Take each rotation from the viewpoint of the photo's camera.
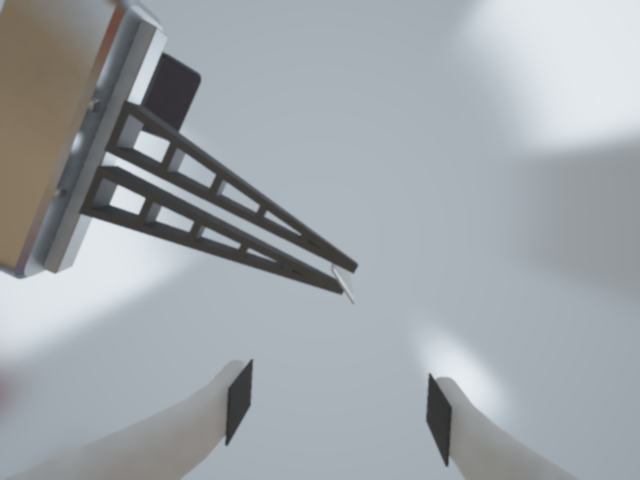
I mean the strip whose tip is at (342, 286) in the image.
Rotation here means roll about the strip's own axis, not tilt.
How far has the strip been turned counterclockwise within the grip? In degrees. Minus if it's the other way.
-30
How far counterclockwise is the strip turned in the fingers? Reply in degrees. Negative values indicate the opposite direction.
-30
